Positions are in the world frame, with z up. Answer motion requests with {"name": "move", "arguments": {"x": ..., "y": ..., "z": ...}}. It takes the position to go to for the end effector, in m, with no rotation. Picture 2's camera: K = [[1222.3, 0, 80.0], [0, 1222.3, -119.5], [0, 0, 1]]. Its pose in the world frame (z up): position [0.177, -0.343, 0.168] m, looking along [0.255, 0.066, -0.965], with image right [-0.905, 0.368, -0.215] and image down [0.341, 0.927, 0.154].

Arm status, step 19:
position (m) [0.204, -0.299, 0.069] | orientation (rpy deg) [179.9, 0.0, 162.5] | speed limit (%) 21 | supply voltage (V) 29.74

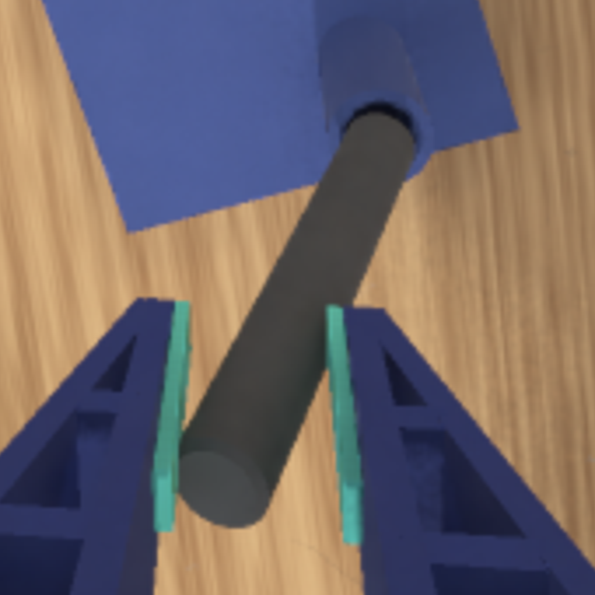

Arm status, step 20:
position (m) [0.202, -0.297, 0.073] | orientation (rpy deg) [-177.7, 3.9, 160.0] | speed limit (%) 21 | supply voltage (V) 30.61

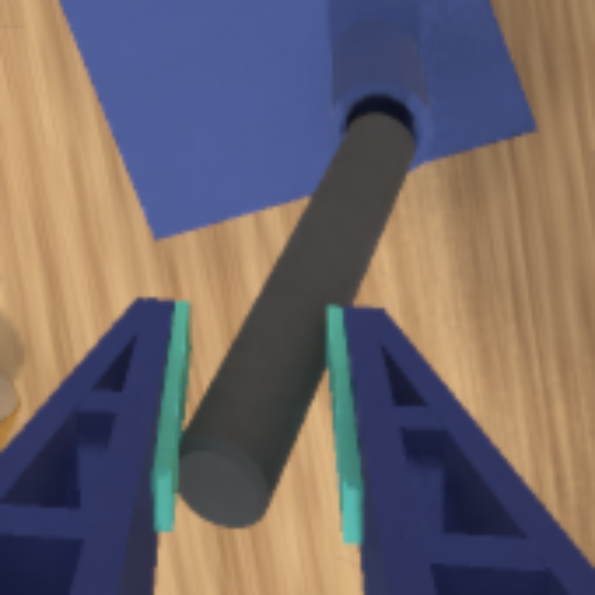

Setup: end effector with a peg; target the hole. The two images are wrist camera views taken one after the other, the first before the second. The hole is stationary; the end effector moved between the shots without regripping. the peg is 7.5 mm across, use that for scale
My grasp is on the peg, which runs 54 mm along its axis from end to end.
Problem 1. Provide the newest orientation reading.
[-177.7, 3.9, 160.0]
